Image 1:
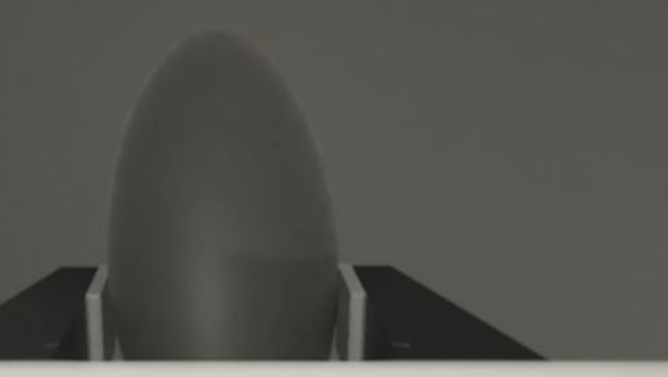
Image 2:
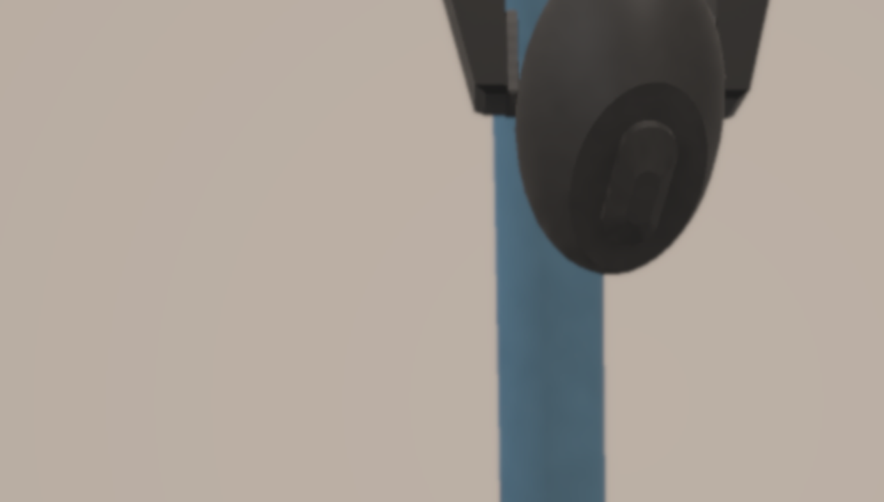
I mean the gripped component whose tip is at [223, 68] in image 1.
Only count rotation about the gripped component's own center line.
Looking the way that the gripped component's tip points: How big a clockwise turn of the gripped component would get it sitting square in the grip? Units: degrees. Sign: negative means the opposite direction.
10.4
